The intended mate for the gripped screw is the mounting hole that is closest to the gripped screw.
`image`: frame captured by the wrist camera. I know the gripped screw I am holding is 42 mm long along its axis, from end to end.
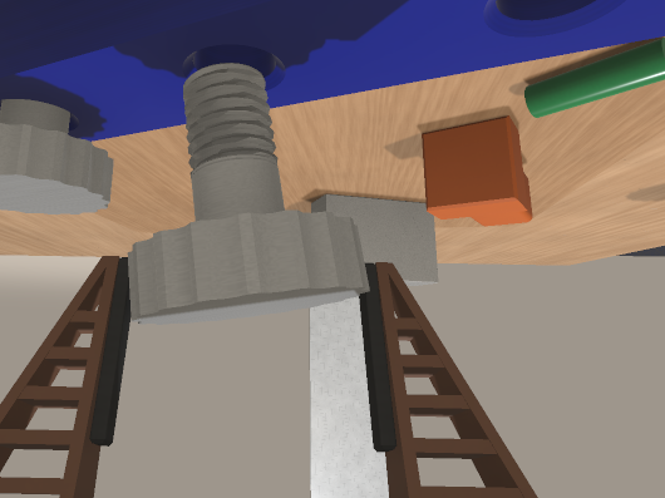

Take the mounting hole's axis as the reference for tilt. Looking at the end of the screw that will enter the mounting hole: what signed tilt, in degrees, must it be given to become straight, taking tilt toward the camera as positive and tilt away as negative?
4°
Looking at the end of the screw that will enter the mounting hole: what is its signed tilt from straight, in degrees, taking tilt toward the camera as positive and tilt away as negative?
-4°
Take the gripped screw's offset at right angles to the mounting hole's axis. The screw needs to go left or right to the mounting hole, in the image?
Right
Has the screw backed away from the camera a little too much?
No
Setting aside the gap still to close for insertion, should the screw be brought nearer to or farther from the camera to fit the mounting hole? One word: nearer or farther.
farther
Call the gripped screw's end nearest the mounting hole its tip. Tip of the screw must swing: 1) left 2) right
2
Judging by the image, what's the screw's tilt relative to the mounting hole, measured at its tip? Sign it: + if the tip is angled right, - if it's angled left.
-8°
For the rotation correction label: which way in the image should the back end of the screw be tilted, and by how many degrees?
Left, 8°
